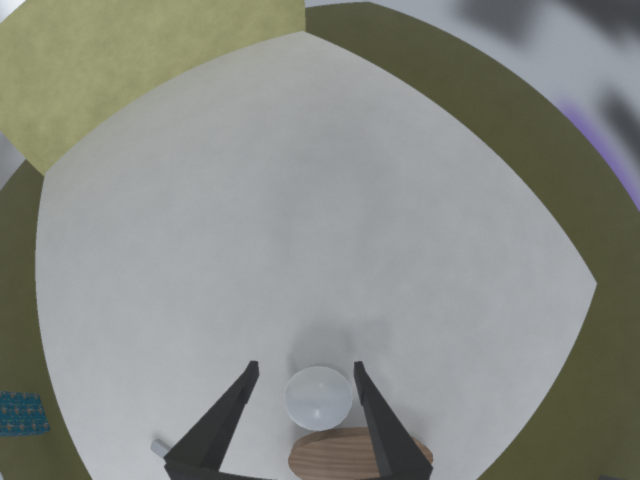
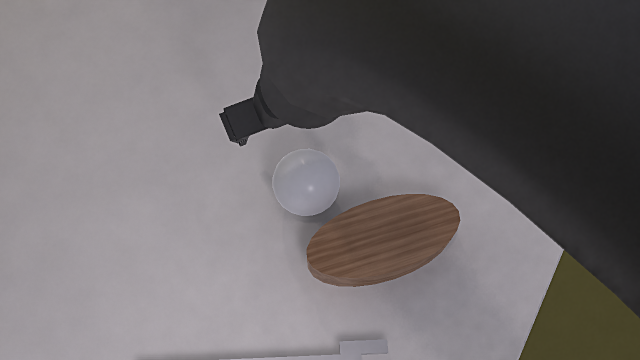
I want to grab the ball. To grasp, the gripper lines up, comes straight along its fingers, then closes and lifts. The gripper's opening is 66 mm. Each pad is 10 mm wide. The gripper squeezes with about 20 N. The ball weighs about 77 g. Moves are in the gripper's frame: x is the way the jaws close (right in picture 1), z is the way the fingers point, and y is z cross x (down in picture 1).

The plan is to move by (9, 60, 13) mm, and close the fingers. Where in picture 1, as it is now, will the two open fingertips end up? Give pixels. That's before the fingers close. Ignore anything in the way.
(280, 420) and (359, 419)

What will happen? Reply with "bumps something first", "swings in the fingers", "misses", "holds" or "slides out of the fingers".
slides out of the fingers

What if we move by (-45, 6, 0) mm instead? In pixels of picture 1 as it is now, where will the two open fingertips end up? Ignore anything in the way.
(202, 368) and (288, 376)

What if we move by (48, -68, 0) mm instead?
(328, 274) and (426, 271)

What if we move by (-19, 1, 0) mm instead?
(233, 367) and (325, 371)

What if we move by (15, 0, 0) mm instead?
(279, 369) and (374, 367)

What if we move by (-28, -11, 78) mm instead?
(248, 319) and (314, 321)

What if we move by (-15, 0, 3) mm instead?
(240, 364) and (332, 367)

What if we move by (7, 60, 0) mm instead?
(276, 429) and (359, 429)

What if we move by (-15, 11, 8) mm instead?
(243, 374) and (331, 376)
